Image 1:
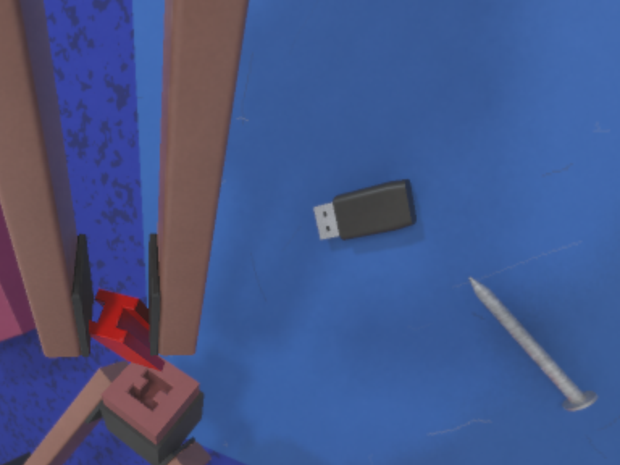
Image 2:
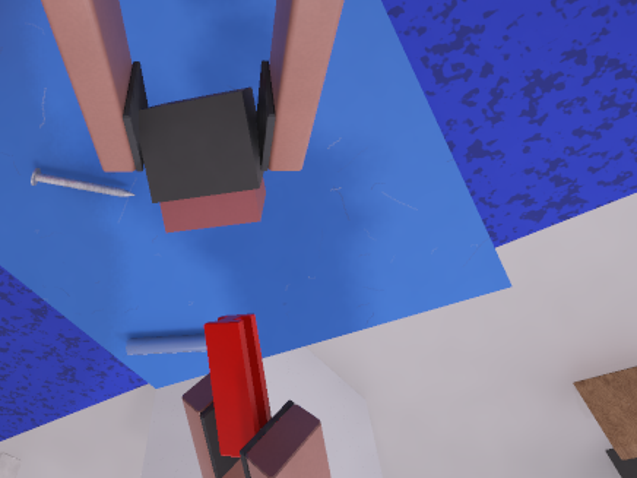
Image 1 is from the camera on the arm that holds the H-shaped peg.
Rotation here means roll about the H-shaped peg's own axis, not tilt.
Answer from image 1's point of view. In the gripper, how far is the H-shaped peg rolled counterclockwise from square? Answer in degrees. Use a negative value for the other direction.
-22
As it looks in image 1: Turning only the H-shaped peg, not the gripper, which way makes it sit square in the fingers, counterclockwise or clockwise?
Counterclockwise
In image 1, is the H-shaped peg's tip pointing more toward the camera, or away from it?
Away
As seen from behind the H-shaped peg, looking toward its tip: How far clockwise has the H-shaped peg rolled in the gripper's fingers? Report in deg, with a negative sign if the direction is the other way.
22
